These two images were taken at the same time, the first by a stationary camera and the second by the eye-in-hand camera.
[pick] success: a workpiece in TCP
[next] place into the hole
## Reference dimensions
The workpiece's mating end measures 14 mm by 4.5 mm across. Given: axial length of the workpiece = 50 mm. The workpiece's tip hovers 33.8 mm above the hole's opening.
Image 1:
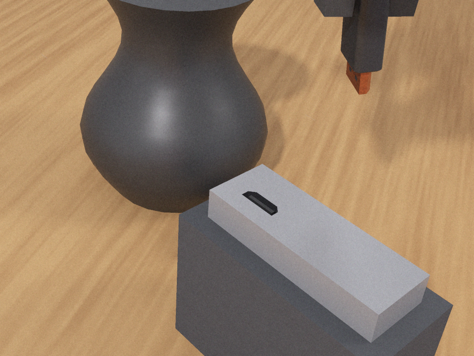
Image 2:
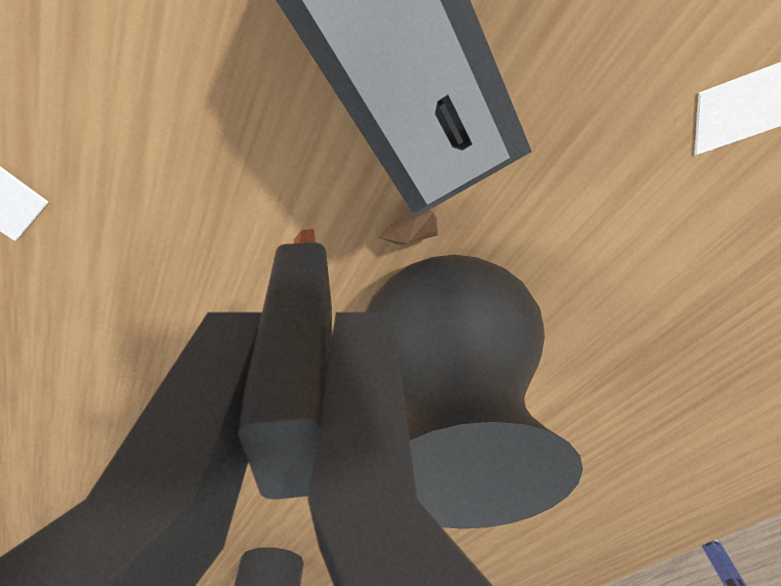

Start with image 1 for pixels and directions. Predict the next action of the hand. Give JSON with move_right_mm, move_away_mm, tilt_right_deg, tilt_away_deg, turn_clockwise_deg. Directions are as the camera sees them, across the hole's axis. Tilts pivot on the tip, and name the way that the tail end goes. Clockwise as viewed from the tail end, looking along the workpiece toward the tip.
{"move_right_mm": -25.9, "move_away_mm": -30.1, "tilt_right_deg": 5, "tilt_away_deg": 3, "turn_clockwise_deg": -32}
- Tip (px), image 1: [358, 83]
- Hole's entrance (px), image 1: [261, 202]
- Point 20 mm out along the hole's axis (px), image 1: [267, 153]
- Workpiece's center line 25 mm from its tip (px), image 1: [364, 15]
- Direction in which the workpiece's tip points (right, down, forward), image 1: [0.03, 0.79, 0.62]
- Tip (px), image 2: [307, 257]
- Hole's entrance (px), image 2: [452, 125]
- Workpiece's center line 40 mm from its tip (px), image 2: [293, 400]
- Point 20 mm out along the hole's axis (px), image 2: [464, 149]
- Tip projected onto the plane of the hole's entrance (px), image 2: [325, 195]
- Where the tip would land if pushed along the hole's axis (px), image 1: [342, 164]

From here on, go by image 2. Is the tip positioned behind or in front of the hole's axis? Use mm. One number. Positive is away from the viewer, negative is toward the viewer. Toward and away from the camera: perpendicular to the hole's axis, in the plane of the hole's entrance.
19.0

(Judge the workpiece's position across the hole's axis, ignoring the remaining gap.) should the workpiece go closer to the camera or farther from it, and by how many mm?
closer to the camera, 19.0 mm
